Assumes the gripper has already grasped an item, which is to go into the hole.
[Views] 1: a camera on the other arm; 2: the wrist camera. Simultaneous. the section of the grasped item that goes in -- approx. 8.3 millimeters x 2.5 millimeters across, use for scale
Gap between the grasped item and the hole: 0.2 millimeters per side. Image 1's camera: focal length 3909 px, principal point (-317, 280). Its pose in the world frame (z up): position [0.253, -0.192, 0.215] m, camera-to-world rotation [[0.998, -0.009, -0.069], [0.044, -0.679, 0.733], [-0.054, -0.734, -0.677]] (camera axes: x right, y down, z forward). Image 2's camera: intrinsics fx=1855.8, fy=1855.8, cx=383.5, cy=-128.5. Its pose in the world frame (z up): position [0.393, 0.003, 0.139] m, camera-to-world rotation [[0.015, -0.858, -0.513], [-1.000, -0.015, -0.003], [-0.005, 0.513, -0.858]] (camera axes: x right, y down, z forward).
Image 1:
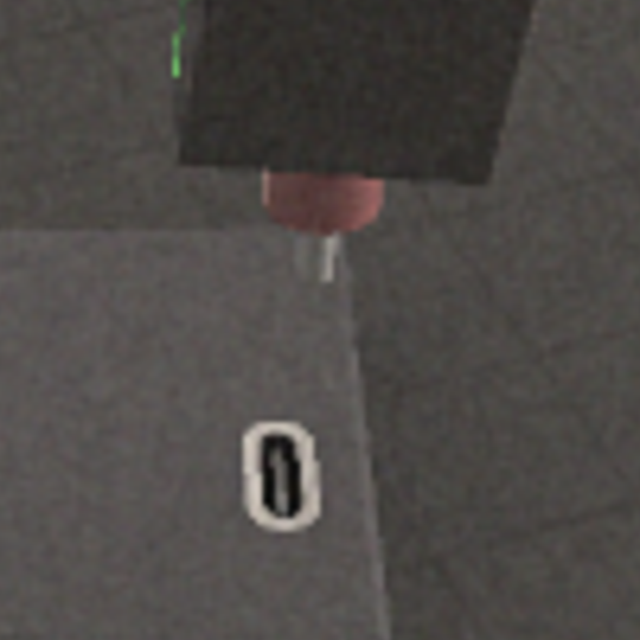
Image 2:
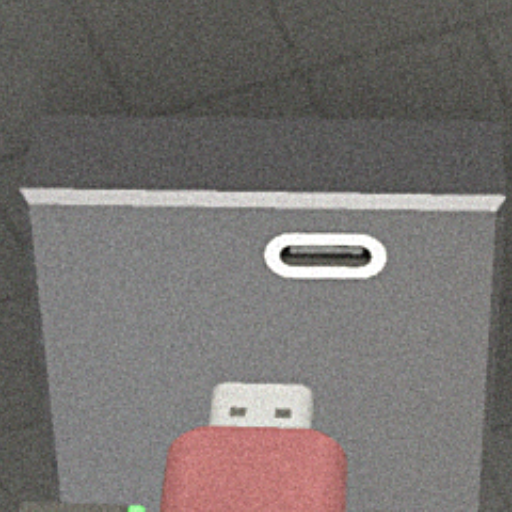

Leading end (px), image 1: (311, 246)
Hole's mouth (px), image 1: (280, 475)
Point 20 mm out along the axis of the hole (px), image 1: (295, 271)
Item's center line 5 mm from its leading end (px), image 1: (315, 192)
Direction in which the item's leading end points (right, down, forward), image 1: [0.05, 0.73, 0.68]
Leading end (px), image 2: (262, 392)
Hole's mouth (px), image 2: (325, 255)
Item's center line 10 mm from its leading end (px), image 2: (255, 489)
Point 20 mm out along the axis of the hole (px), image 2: (317, 424)
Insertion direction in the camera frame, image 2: [0.01, -0.51, 0.86]
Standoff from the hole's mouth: 18 mm
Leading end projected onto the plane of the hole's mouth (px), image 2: (275, 242)
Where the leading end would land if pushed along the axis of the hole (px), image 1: (298, 430)
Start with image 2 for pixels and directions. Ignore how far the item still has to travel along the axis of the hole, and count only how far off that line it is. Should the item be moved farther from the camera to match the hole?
Yes
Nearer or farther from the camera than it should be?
nearer
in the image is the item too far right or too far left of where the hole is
too far left
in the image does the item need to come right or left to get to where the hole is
right
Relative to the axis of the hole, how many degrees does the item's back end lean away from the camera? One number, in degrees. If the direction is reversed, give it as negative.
0
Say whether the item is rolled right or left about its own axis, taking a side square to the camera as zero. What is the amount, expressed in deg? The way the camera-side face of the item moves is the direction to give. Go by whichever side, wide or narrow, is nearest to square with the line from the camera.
Left, 3°
